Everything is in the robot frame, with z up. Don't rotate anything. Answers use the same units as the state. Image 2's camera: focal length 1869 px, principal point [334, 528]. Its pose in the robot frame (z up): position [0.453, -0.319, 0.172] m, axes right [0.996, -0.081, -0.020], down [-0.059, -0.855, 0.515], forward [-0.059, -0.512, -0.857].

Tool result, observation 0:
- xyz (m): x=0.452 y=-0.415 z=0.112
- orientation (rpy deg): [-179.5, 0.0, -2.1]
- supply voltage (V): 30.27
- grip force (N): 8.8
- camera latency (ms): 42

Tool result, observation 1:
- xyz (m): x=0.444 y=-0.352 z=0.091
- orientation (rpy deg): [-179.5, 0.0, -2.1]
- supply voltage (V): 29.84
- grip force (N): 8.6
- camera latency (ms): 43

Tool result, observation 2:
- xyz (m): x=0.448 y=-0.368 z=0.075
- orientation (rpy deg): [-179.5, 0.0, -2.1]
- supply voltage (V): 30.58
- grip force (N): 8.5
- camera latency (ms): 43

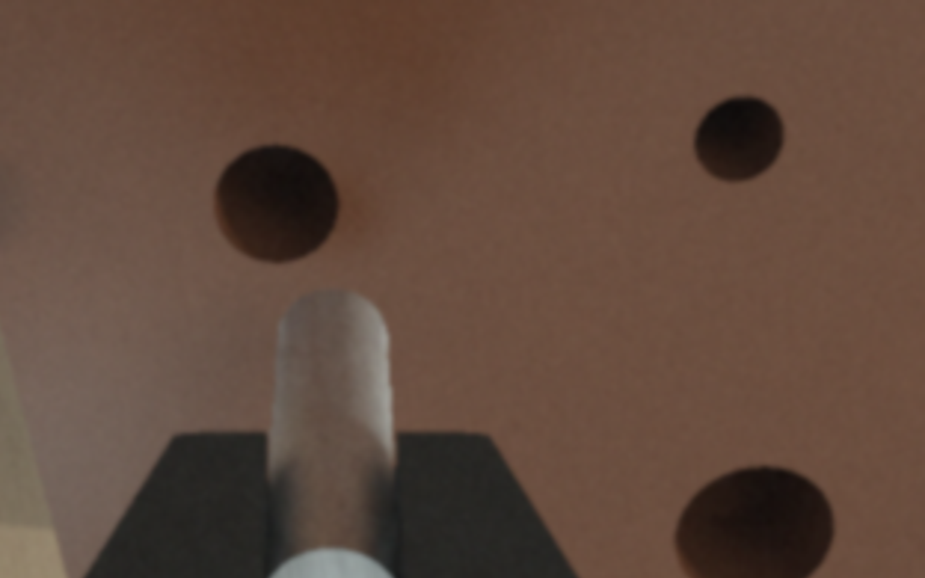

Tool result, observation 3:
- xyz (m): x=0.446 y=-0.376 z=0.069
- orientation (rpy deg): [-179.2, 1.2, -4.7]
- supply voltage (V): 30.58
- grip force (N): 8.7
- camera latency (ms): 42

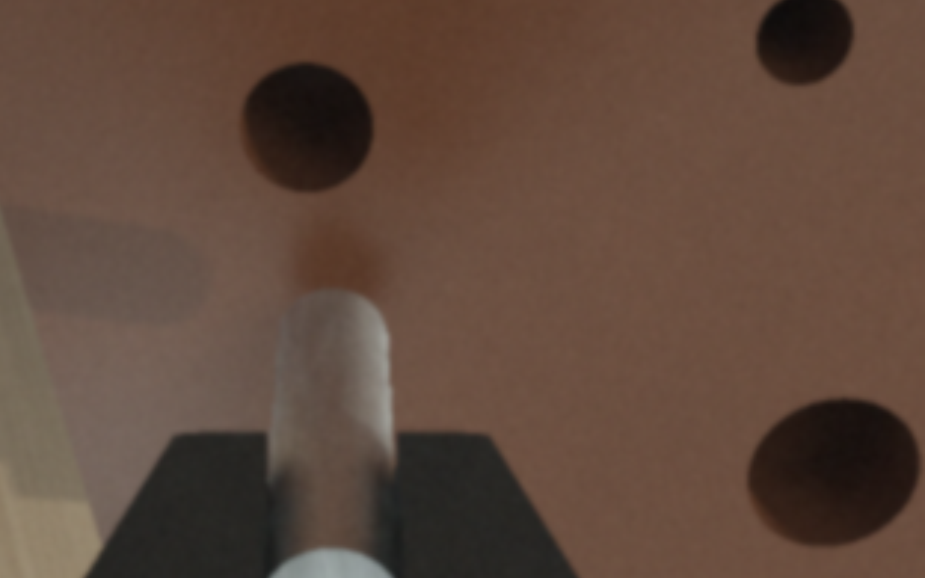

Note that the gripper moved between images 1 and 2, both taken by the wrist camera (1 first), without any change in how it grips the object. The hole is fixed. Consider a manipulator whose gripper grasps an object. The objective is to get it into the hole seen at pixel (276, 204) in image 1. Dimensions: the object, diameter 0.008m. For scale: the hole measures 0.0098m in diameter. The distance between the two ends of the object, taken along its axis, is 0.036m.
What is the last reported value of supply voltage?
30.58 V
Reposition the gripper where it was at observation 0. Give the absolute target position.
x=0.452 y=-0.415 z=0.112
